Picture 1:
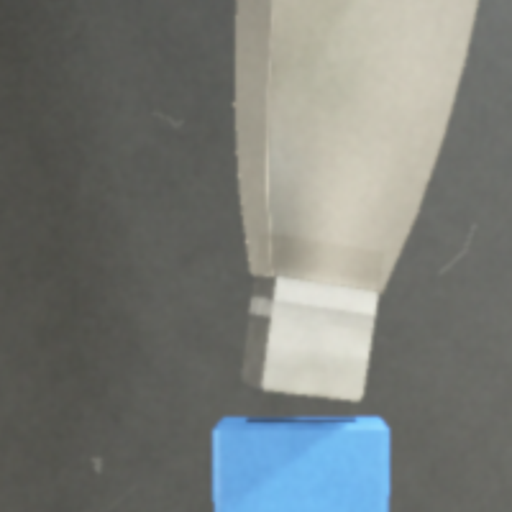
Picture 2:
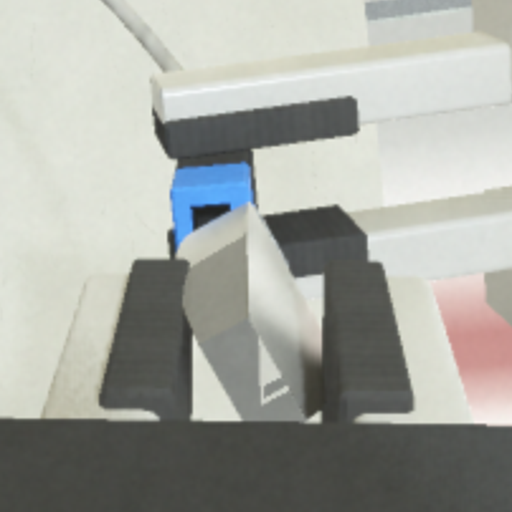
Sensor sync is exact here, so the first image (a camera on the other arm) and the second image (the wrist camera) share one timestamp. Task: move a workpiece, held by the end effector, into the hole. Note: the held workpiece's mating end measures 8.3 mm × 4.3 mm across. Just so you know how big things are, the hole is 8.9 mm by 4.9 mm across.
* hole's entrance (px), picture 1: (300, 420)
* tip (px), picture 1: (301, 392)
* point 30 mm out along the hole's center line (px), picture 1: (298, 26)
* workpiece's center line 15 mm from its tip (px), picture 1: (329, 190)
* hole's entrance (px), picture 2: (214, 238)
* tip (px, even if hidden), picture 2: (255, 241)
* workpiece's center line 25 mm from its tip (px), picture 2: (254, 283)
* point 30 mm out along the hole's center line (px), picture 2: (203, 332)
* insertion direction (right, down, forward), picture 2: [0.03, -0.30, 0.95]
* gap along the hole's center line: 2.5 mm
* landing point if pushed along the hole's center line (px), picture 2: (255, 235)
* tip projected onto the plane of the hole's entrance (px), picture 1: (301, 425)
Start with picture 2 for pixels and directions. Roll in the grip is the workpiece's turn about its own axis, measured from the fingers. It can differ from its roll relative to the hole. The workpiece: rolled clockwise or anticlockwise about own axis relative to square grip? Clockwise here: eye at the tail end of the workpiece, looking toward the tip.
anticlockwise
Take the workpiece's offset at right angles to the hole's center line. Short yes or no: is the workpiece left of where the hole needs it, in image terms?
No
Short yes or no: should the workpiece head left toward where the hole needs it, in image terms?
Yes
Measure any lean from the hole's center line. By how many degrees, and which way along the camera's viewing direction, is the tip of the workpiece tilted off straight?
9° away from the camera
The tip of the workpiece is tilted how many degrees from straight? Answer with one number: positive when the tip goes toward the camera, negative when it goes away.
-9°
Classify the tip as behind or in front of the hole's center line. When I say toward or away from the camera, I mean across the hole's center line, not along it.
in front
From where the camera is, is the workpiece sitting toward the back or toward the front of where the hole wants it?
front
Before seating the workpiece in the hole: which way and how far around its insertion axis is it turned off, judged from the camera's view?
counterclockwise 24°
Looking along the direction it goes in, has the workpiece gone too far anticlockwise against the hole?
Yes
